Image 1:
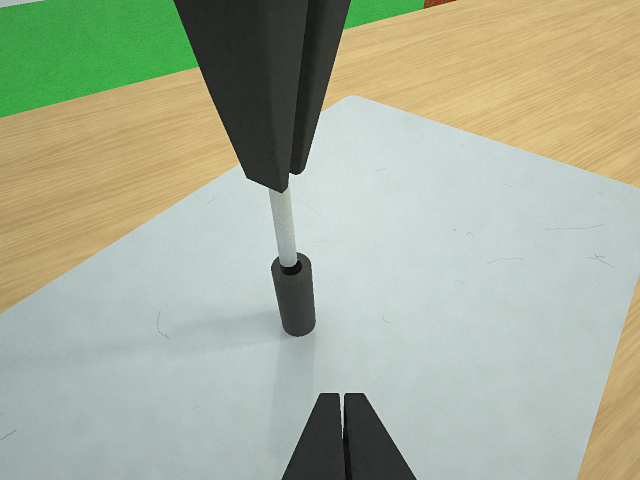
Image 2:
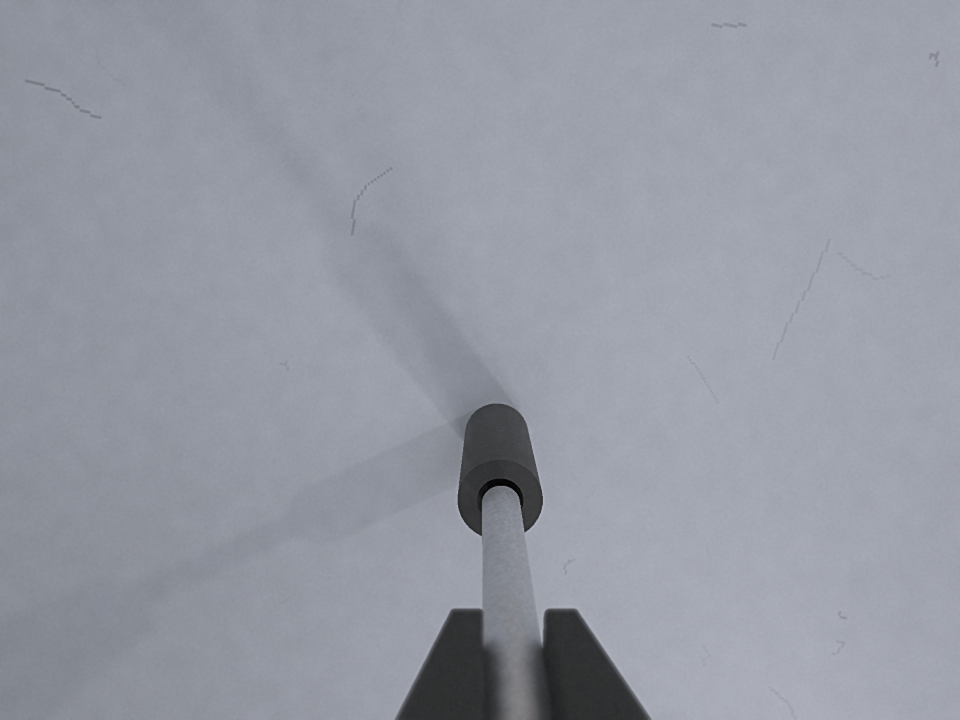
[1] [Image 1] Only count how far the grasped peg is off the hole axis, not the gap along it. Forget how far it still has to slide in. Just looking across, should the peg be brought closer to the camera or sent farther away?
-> closer

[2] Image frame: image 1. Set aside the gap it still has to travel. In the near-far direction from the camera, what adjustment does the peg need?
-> Move it nearer the camera.

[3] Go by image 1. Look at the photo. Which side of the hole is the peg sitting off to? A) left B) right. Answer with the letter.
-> A

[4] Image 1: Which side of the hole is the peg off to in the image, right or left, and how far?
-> Left, 0.8 mm
